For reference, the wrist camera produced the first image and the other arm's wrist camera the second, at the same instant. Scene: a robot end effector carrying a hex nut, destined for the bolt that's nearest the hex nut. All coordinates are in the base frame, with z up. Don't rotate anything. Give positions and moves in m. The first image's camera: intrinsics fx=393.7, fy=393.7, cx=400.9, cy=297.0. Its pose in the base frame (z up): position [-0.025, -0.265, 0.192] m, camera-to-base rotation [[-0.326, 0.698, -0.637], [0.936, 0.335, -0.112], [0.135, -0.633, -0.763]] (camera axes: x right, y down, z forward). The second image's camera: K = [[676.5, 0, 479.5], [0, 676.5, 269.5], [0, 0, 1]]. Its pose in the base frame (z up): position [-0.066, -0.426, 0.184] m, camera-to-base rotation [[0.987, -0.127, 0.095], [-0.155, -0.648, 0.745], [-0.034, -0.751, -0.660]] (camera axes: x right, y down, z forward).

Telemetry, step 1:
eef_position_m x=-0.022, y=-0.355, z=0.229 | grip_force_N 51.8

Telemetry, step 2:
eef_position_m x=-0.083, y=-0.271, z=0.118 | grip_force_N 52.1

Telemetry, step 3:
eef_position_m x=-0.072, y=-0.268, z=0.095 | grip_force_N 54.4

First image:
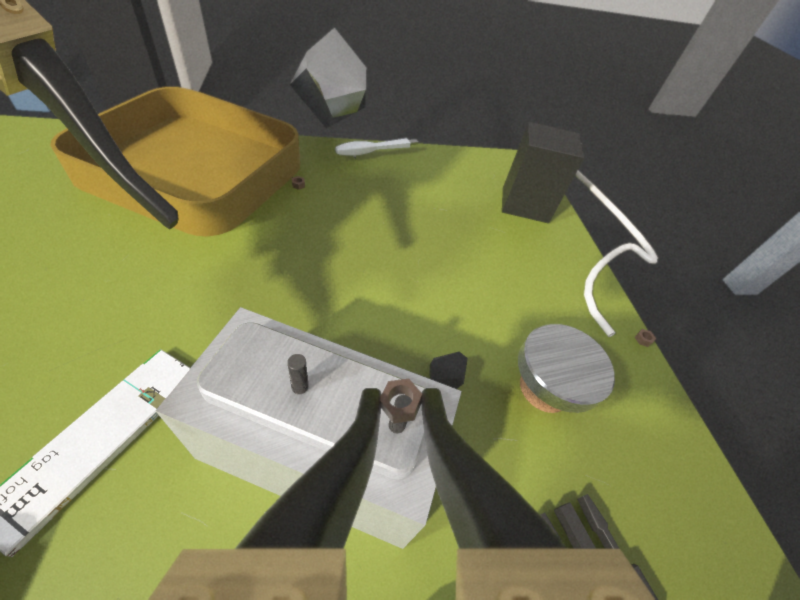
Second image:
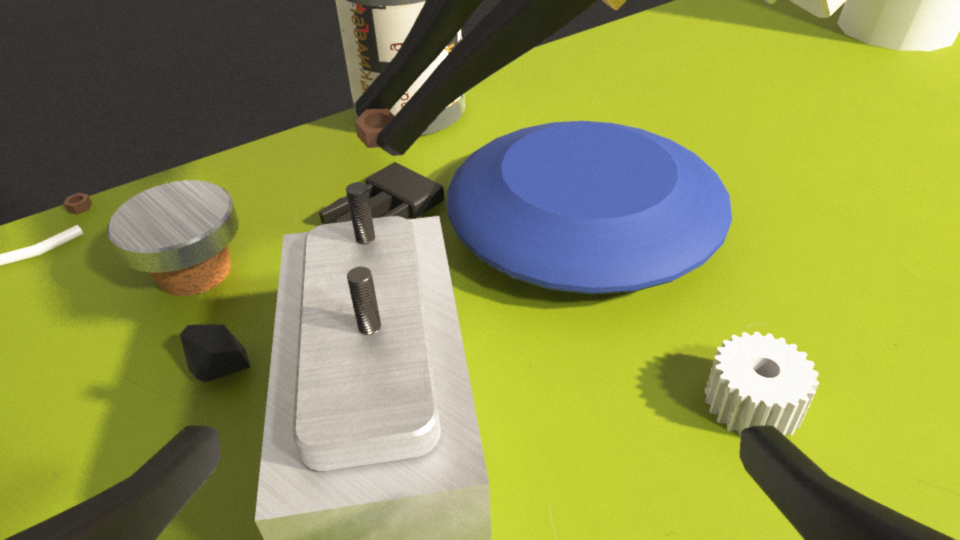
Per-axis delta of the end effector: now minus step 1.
x=-0.050, y=0.087, z=-0.134
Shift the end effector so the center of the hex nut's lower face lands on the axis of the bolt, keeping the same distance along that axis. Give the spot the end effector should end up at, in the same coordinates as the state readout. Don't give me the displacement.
x=-0.080, y=-0.268, z=0.095
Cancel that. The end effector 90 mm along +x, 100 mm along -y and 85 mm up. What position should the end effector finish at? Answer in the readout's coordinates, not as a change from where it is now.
x=0.018, y=-0.368, z=0.180
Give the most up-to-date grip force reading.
54.4 N
